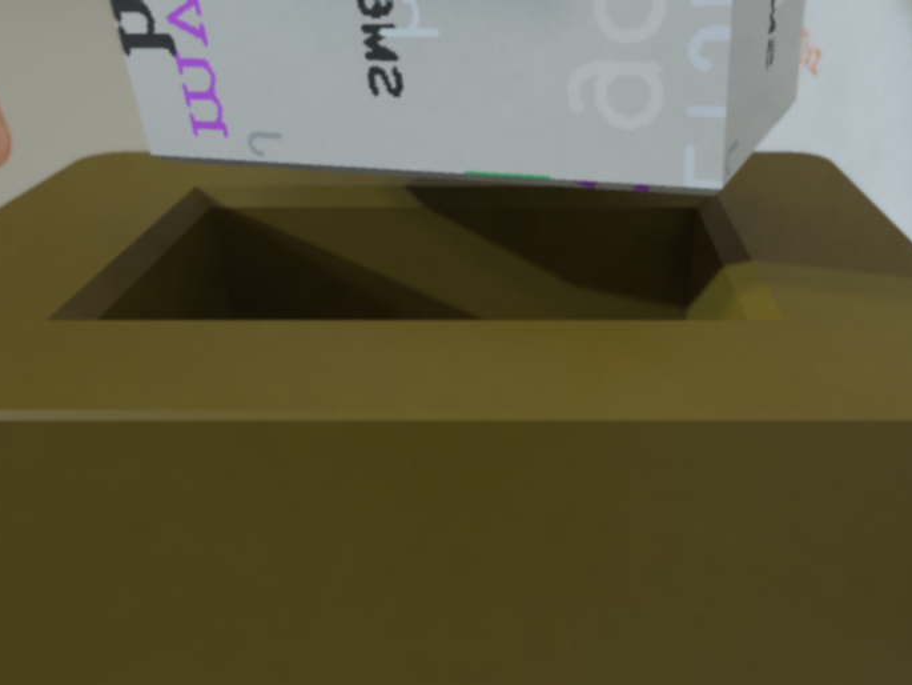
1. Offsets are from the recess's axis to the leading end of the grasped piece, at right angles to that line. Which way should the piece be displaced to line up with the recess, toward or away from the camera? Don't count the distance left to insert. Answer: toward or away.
toward

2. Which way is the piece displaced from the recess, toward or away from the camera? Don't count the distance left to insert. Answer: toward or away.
away

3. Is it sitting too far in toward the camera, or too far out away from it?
Too far out away from it

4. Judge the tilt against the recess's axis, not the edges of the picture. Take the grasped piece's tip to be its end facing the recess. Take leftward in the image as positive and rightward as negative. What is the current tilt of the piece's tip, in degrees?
-3°

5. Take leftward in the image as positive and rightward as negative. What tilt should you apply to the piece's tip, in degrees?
3°

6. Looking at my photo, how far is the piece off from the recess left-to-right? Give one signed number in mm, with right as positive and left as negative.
+4 mm

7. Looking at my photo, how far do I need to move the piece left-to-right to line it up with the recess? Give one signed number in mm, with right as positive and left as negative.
-4 mm

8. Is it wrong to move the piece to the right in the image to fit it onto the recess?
Yes
